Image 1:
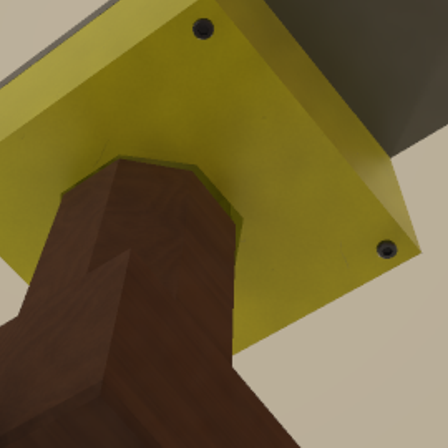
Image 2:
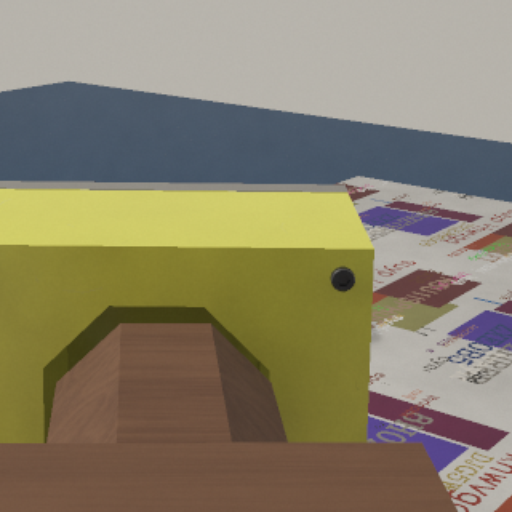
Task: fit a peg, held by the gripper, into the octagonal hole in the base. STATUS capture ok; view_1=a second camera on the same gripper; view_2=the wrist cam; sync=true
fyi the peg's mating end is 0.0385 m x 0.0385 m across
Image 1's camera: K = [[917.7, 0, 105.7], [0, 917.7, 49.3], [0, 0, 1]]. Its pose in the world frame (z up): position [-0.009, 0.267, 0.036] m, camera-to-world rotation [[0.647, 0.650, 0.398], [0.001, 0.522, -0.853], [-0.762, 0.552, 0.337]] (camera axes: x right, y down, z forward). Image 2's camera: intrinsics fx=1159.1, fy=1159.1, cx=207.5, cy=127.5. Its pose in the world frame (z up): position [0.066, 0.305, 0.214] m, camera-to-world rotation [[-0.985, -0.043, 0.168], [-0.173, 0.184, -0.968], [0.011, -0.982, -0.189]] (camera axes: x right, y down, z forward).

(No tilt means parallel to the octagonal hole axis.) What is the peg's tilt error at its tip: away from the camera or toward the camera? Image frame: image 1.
The tip is off by 3° away from the camera.

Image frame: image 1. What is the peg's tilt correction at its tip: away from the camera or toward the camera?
The tip needs 3° toward the camera.

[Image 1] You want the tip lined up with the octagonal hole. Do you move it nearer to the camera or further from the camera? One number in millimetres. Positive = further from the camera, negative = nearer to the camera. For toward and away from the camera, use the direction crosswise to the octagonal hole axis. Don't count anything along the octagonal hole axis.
1.4

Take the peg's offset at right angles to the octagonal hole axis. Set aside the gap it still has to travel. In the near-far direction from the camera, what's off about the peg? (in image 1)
It's too near the camera.

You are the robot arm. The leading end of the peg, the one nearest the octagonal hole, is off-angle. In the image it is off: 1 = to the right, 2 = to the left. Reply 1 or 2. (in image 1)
1

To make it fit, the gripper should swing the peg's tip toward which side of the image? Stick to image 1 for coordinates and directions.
Left

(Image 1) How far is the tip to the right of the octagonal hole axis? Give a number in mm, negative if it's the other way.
-0.6

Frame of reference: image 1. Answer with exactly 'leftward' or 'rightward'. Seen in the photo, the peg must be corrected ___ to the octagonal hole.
rightward
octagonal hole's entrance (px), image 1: (147, 237)
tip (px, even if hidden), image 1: (144, 238)
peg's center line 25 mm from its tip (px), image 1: (131, 306)
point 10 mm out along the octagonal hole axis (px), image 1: (144, 264)
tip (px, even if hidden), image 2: (163, 422)
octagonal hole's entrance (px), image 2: (156, 413)
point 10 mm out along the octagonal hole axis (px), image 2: (153, 438)
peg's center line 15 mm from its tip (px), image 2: (165, 461)
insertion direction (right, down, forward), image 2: [0.00, -0.19, 0.98]
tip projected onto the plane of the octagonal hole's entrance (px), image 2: (164, 416)
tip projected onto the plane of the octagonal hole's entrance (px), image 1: (145, 231)
